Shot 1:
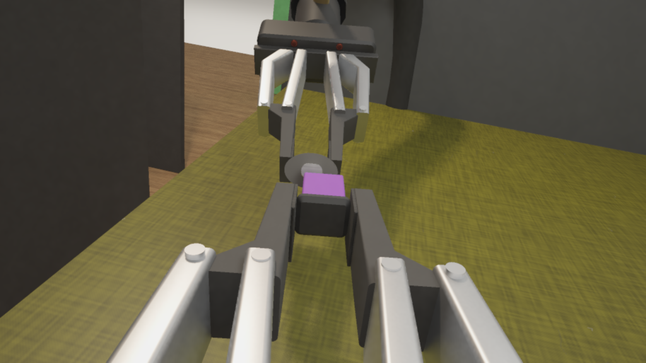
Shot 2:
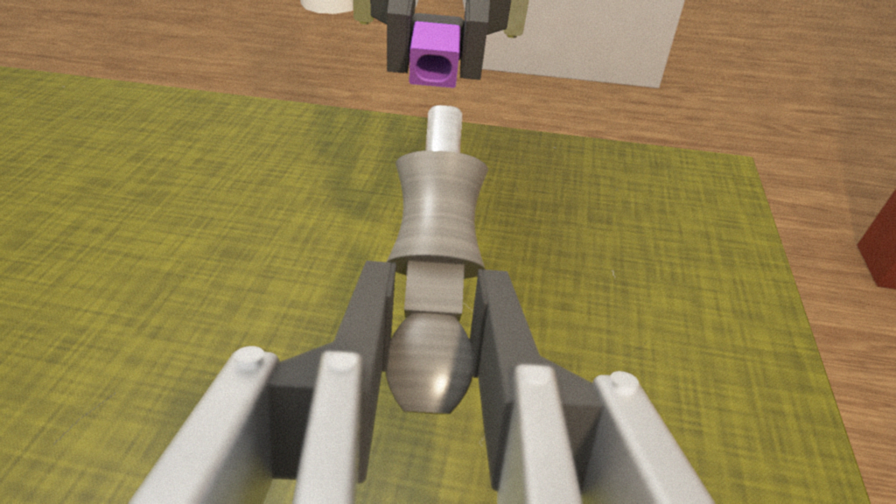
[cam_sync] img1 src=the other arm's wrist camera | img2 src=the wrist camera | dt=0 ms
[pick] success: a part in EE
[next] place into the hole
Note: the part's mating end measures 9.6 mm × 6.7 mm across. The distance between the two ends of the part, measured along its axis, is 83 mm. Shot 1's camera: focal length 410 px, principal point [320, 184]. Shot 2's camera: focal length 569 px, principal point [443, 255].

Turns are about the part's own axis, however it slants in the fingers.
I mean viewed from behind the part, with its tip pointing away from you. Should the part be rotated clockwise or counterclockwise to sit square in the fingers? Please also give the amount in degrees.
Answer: clockwise, 1°
